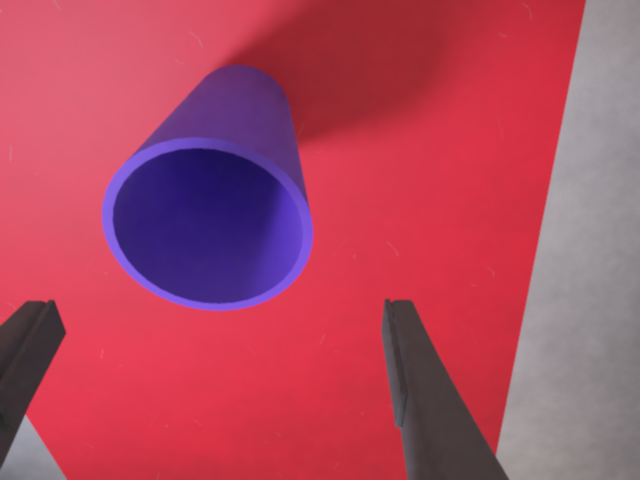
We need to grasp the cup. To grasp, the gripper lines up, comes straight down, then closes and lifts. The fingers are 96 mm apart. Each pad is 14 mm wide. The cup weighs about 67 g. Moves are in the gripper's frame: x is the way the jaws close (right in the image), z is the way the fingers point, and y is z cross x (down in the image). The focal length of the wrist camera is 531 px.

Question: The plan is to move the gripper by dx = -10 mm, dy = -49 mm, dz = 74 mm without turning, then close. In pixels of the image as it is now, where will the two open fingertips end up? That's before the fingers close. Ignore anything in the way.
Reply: (73, 71) and (341, 72)

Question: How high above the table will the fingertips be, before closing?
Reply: 65 mm

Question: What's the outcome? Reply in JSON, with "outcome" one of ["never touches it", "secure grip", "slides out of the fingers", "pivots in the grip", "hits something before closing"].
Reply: {"outcome": "slides out of the fingers"}

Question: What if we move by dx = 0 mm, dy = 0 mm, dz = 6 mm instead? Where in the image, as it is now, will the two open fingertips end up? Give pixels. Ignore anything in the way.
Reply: (69, 301) and (380, 300)

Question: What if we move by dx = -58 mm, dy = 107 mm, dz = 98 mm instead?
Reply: (74, 334) and (245, 334)

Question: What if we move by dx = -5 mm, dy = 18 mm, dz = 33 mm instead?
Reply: (94, 290) and (354, 290)

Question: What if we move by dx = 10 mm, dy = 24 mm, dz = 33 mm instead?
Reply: (138, 301) and (394, 301)
